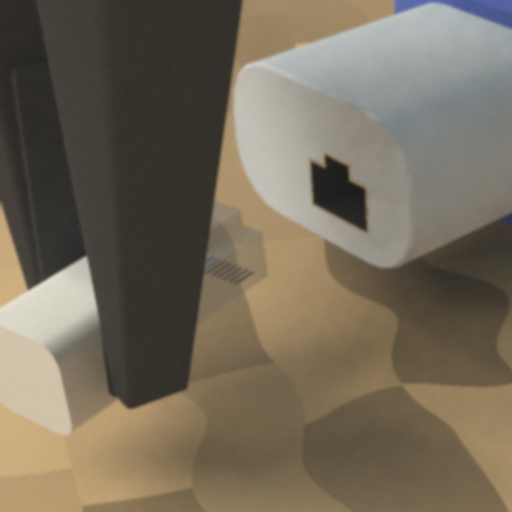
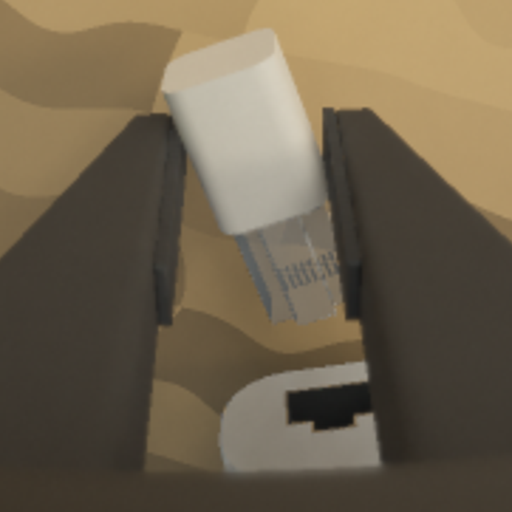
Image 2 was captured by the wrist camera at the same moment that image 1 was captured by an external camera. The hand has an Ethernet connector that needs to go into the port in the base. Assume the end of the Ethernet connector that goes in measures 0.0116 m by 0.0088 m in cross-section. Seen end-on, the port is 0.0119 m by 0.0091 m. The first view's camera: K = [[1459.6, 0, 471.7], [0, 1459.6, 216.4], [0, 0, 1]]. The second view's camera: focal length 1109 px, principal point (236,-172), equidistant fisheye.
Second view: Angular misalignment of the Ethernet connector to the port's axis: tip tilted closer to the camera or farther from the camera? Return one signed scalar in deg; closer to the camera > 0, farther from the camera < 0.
+3
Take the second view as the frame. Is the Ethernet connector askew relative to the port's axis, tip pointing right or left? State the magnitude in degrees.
right, 11 degrees
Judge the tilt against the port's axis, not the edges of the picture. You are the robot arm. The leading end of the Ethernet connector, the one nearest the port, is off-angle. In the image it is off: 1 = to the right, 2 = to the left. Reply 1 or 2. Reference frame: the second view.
1
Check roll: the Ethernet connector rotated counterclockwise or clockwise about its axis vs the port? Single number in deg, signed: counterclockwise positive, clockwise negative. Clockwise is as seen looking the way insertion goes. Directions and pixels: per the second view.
0
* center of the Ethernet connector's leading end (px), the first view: (232,241)
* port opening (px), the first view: (338,196)
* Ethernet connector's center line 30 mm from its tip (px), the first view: (56,356)
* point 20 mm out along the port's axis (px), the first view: (219,247)
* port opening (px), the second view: (331,402)
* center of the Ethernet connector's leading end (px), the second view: (315,298)
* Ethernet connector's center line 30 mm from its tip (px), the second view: (233,95)
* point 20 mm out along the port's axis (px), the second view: (313,284)
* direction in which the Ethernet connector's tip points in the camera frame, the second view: [0.35, 0.93, 0.11]
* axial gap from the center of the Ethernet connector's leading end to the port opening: 1.78 cm
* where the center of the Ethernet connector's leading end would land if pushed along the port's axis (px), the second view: (332,402)
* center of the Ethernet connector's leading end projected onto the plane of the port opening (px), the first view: (338,196)
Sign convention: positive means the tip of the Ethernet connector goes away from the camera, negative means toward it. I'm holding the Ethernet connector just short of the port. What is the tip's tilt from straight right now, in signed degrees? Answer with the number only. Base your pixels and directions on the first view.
8
